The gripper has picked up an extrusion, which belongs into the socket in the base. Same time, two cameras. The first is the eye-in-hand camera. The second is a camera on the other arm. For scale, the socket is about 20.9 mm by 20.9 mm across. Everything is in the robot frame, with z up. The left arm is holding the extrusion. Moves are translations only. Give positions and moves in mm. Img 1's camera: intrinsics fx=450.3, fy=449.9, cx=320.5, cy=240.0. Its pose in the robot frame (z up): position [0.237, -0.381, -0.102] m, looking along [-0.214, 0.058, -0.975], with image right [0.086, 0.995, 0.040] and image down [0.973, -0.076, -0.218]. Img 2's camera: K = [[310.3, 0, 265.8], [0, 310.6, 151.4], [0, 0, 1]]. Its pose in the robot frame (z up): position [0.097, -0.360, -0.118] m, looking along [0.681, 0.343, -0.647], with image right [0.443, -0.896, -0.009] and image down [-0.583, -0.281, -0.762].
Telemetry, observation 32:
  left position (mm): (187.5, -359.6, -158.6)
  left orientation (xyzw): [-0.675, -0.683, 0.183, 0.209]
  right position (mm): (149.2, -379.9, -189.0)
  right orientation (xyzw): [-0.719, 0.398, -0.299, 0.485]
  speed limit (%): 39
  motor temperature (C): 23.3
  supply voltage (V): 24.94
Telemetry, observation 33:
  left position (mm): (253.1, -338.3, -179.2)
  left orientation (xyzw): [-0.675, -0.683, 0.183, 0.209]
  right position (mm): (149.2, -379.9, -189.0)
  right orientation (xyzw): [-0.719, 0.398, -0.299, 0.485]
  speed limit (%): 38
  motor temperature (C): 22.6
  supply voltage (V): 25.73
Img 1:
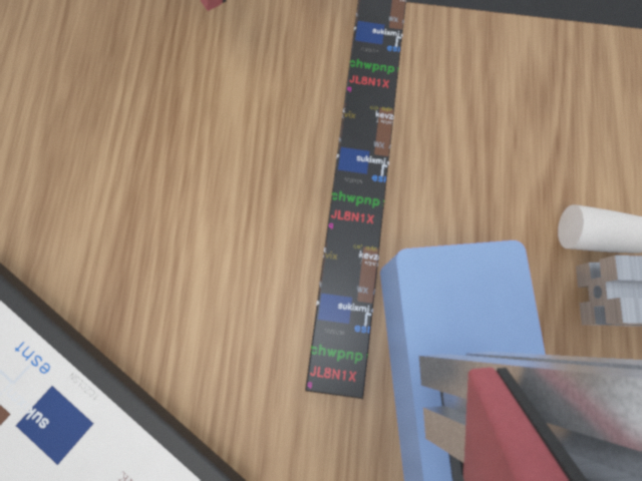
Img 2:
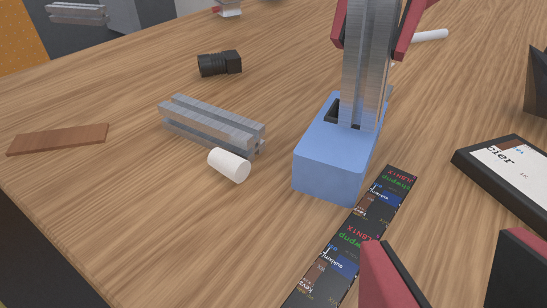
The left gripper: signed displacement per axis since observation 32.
(65.6, 21.3, -20.6)
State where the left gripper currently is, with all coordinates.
(253.1, -338.3, -179.2)
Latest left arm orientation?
[-0.675, -0.683, 0.183, 0.209]
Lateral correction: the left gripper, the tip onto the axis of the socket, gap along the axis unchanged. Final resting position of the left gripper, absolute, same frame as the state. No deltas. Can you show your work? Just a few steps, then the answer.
Now at (253.1, -338.3, -179.2)
Move by (8.7, 8.3, 0.0)
x: 253.1 + 8.7 = 261.8
y: -338.3 + 8.3 = -330.0
z: -179.2 + 0.0 = -179.2
=> (261.8, -330.0, -179.2)
